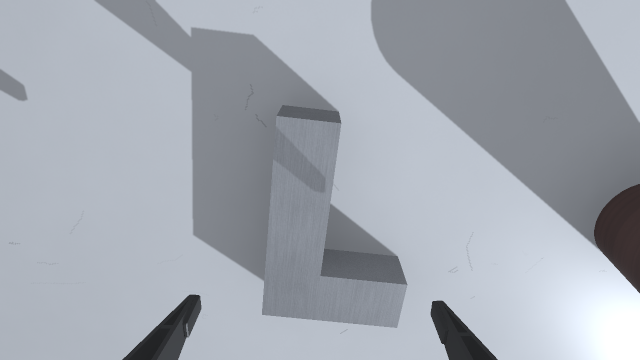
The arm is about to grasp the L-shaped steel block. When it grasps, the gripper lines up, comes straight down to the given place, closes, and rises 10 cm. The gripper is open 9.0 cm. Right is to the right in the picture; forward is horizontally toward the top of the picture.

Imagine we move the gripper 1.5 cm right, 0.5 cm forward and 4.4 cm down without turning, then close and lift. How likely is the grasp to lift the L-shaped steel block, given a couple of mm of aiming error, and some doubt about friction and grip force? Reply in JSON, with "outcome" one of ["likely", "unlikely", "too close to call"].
{"outcome": "likely"}
